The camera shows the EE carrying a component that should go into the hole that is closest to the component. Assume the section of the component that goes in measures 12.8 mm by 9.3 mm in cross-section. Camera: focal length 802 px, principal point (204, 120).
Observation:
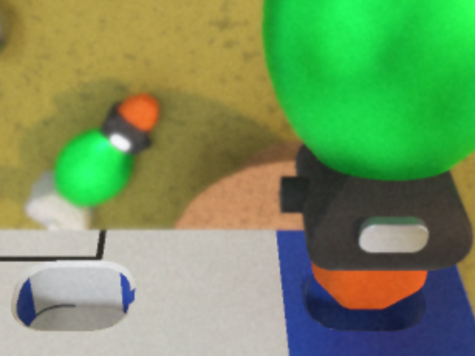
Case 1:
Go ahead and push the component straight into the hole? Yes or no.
Yes. It's lined up and straight, so push it straight in.
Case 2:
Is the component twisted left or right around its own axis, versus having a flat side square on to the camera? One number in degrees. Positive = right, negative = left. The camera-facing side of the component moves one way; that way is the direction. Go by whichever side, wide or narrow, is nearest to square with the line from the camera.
16
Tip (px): (362, 292)
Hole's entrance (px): (362, 294)
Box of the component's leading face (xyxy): [333, 277, 391, 308]
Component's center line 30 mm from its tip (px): (398, 78)
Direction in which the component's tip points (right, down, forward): [0.00, 0.81, 0.58]
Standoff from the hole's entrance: 0.5 mm
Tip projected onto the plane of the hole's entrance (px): (362, 295)
